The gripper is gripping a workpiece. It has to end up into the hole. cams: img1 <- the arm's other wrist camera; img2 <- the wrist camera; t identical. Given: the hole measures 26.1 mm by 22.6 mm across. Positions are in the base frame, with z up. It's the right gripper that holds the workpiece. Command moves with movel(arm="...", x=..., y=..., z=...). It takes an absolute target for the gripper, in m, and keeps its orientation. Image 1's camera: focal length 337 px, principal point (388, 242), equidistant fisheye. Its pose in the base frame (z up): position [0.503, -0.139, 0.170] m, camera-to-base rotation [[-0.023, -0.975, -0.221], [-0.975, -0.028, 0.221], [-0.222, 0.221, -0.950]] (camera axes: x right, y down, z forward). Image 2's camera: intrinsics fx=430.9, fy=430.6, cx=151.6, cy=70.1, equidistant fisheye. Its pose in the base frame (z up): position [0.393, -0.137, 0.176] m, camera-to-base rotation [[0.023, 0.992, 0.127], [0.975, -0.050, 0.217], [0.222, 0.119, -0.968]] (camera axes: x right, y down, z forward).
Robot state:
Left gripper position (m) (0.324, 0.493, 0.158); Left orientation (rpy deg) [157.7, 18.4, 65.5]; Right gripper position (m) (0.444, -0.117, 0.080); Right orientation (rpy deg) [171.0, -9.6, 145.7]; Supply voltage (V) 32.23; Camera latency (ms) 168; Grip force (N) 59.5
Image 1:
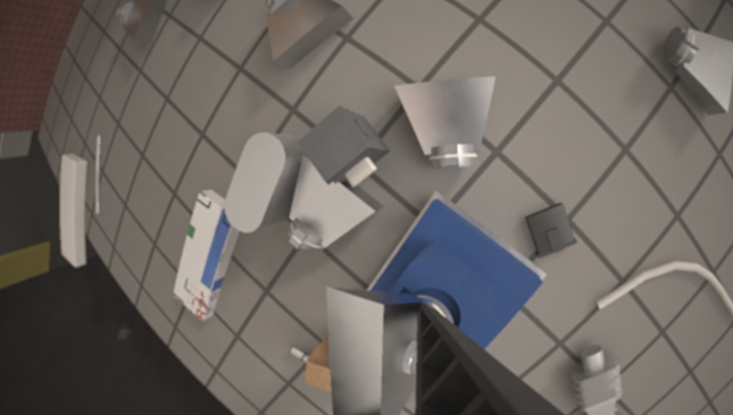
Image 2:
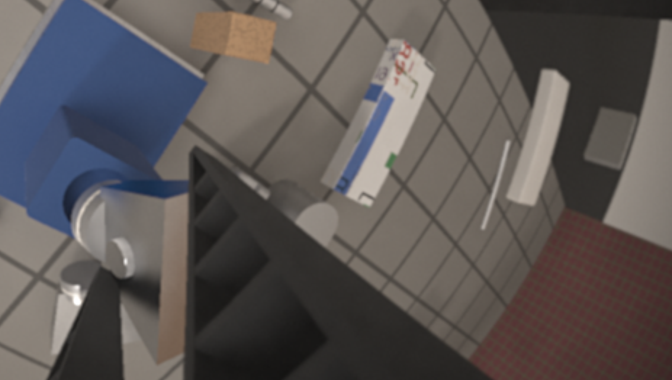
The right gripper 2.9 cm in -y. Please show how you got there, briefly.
Now at (0.444, -0.117, 0.080)
Move by (0.000, -0.029, 0.000)
x: 0.444 + 0.000 = 0.444
y: -0.117 - 0.029 = -0.146
z: 0.080 + 0.000 = 0.080
Answer: movel(arm="right", x=0.444, y=-0.146, z=0.080)
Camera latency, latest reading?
168 ms
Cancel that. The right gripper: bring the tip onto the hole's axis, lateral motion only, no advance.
movel(arm="right", x=0.444, y=-0.117, z=0.080)
